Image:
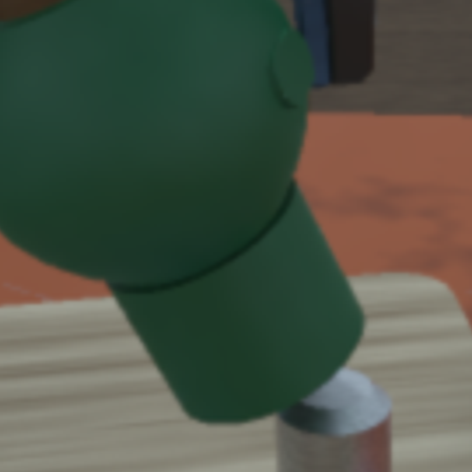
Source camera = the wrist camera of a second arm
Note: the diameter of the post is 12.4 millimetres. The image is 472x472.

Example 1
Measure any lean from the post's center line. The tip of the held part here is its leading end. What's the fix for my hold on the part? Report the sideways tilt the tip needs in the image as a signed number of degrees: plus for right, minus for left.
-23.5°

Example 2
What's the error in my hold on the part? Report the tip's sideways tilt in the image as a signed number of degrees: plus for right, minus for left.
23.5°

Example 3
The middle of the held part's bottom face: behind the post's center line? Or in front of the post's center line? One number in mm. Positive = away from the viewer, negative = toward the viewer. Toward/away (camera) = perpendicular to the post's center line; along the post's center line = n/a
-1

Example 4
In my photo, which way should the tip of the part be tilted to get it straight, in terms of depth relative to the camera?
Toward the camera

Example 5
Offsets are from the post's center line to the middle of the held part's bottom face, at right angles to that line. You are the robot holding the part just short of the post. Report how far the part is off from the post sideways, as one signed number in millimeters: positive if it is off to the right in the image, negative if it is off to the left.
-6 mm

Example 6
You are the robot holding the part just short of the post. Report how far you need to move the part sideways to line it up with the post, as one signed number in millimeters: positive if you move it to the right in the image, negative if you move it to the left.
+6 mm

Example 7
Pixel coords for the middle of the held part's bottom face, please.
(272, 357)

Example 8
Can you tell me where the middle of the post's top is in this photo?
(332, 387)

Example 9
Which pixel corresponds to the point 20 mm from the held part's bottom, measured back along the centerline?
(183, 201)

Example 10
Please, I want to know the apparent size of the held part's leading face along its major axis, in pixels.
205

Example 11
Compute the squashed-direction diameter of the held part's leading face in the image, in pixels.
102

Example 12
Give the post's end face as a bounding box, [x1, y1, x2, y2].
[292, 368, 371, 408]

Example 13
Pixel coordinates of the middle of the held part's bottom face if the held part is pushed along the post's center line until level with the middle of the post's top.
(273, 393)

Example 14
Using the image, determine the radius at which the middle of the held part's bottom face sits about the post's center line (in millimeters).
6
